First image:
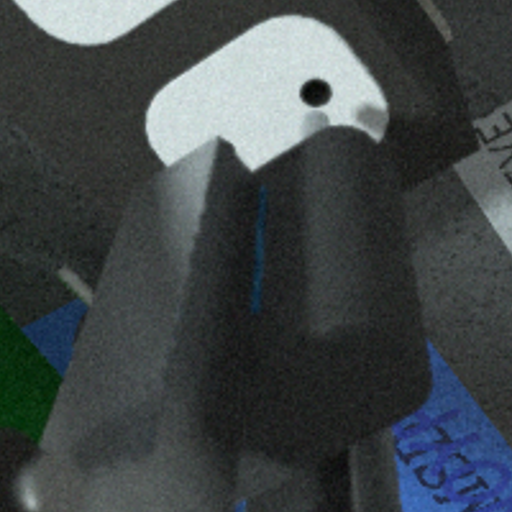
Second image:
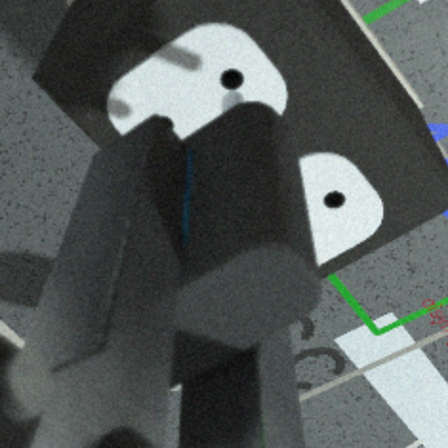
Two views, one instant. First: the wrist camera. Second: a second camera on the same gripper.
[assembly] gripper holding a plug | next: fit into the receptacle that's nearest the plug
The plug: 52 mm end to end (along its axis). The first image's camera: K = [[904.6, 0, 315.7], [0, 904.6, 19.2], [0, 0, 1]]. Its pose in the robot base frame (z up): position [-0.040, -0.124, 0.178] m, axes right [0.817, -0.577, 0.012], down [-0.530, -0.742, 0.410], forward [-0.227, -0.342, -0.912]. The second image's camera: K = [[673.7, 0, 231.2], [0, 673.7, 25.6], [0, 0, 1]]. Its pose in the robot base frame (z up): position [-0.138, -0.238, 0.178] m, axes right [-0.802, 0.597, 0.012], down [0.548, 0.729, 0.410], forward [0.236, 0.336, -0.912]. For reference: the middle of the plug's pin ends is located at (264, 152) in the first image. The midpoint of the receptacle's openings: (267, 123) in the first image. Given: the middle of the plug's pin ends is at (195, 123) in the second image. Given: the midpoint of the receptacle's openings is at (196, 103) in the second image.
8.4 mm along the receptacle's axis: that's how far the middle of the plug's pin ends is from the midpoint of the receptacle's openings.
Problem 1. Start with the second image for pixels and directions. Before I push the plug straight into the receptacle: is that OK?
Yes. It's lined up and straight, so guide it straight in.
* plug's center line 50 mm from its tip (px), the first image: (244, 421)
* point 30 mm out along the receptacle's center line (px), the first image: (258, 242)
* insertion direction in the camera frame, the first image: [-0.01, -0.41, 0.91]
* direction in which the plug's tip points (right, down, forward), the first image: [-0.01, -0.41, 0.91]
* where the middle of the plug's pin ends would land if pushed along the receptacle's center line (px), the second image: (197, 102)
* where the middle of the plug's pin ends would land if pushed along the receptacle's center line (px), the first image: (266, 124)
